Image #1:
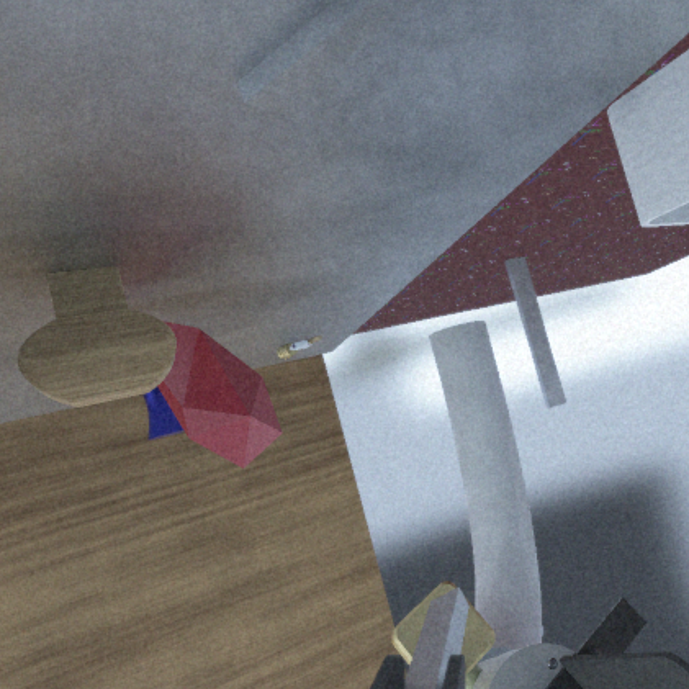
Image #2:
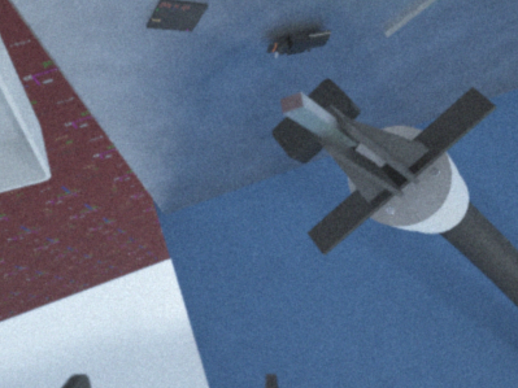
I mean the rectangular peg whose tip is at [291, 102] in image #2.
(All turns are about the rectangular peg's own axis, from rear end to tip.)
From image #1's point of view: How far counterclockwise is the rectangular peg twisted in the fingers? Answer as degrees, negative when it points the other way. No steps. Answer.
+28

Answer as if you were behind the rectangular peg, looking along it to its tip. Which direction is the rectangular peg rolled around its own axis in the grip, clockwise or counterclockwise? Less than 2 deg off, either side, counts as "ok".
Counterclockwise

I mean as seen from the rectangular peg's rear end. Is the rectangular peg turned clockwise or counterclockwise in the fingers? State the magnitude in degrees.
28 deg counterclockwise

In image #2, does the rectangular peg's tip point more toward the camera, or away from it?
Toward
